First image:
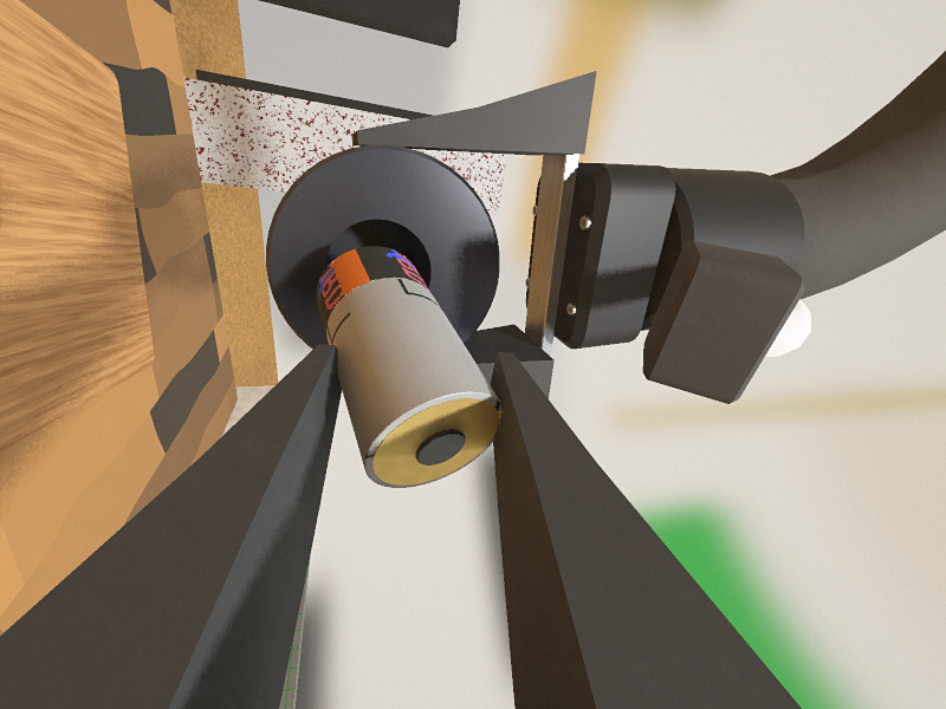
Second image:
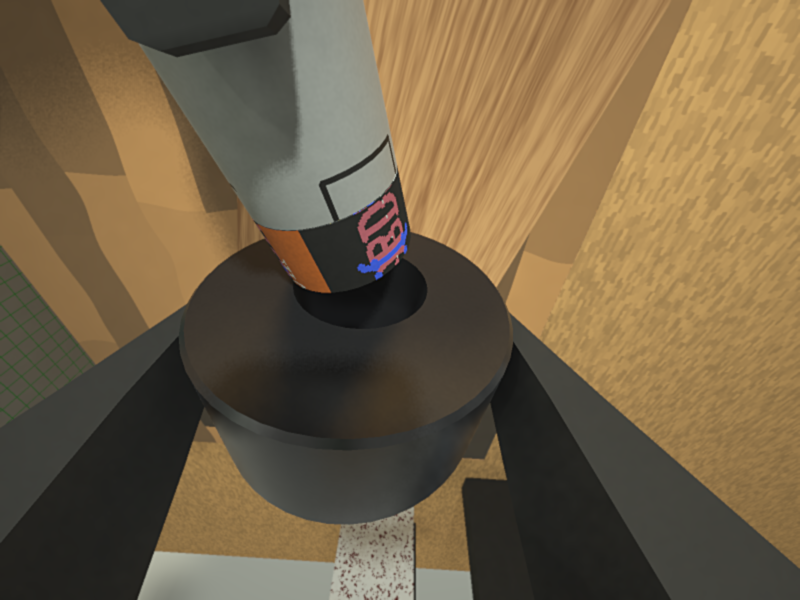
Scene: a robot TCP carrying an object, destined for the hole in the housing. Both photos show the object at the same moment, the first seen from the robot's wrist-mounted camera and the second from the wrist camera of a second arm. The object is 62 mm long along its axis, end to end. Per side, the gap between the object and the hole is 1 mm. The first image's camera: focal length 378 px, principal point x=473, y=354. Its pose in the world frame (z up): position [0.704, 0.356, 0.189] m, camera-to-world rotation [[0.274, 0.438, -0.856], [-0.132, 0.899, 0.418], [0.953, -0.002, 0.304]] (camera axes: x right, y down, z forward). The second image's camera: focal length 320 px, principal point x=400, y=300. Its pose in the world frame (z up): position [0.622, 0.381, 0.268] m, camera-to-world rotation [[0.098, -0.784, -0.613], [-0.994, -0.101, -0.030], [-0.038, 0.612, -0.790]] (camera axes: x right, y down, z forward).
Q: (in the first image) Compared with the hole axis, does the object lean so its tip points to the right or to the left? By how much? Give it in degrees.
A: left, 5°

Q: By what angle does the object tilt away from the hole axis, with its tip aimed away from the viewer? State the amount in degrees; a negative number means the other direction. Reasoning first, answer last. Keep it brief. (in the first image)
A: Tip at x=370, y=292
50 mm back along its center line: x=423, y=408
If it were straight, that would be at x=387, y=363
The difference has a component of 59.4 px away from the viewer
At about 3.76 px/mm, that's 59.4 / 3.76 = 15.8 mm
Its tail end leans asin(15.8 / 50) = 18° that way, so its tip points toward the viewer
Final answer: -18

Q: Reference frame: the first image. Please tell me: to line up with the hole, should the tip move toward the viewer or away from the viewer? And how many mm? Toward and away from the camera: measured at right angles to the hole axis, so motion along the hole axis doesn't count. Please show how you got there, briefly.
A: The first image: tip at x=370, y=292, hole at x=380, y=273
The second image: tip at x=347, y=245, hole at x=362, y=282
Let g be the gap along the axis, d the offset away from the first image's camera, and s the offset to the right in the first image
s ≈ -5.0 mm
In the first image it looks 4.8 mm out along the axis: 0.26 g + 0.96 d + 0.07 s = 4.8
In the second image it looks 9.4 mm out along the axis: 0.8 g - 0.11 d - 0.59 s = 9.4
Solving: g = 8.5 mm, d = 3.1 mm
Final answer: toward, 3.1 mm
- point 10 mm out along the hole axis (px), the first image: x=383, y=281
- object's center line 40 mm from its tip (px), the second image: x=272, y=58
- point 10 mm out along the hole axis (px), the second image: x=362, y=249
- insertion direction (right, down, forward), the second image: [-0.10, 0.77, 0.64]
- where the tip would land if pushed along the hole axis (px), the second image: x=348, y=272
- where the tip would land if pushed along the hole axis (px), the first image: x=368, y=285

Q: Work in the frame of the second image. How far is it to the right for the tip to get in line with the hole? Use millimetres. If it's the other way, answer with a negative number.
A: 3.7

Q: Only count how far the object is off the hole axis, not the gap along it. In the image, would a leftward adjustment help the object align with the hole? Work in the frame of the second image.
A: No
